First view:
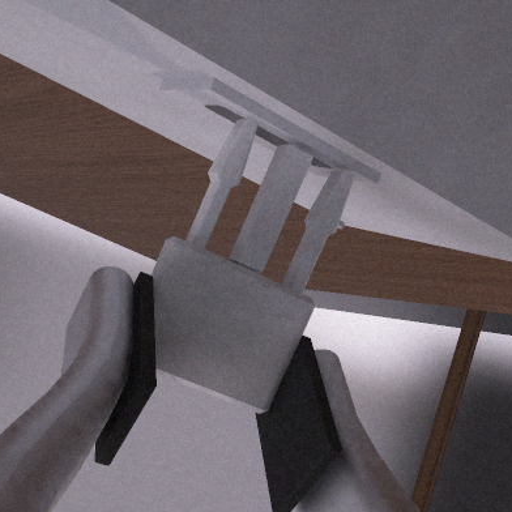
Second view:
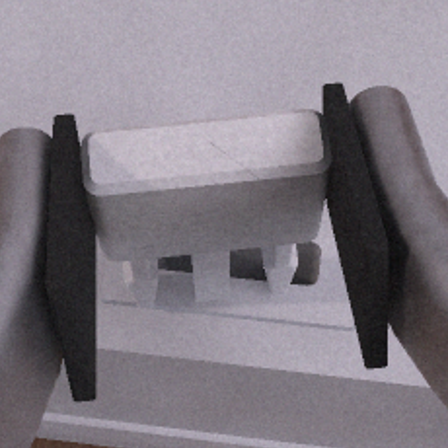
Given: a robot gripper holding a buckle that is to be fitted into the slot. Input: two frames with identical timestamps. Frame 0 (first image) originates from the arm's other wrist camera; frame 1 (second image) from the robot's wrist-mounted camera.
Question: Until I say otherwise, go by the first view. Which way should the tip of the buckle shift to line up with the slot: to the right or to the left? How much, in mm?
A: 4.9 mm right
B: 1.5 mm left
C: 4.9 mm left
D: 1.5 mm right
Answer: C

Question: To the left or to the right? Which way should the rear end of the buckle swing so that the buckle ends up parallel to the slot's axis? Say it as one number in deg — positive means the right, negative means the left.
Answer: 2.0

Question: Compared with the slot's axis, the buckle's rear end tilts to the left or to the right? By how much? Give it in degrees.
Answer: 2.0° left

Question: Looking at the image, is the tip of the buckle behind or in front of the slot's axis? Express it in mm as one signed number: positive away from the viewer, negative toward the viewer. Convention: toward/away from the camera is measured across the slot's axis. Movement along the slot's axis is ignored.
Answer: -2.9

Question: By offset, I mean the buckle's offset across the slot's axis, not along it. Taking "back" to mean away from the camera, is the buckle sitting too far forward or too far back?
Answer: too far forward

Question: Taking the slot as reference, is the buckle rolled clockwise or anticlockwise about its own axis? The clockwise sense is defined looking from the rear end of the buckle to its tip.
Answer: Anticlockwise
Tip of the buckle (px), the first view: (296, 148)
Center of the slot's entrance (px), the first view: (270, 137)
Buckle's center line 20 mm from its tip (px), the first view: (248, 258)
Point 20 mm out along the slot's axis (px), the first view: (227, 247)
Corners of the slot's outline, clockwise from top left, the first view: (200, 104), (221, 105), (335, 169), (312, 166)
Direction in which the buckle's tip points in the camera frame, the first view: [0.40, -0.91, -0.13]
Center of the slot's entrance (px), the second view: (232, 255)
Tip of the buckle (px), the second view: (210, 283)
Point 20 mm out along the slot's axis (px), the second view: (228, 201)
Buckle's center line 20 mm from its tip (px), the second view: (208, 230)
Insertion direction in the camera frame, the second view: [0.05, 0.37, 0.93]
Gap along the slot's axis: 0.5 mm
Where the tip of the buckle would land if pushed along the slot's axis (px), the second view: (211, 285)
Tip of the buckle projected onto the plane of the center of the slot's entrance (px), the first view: (297, 145)
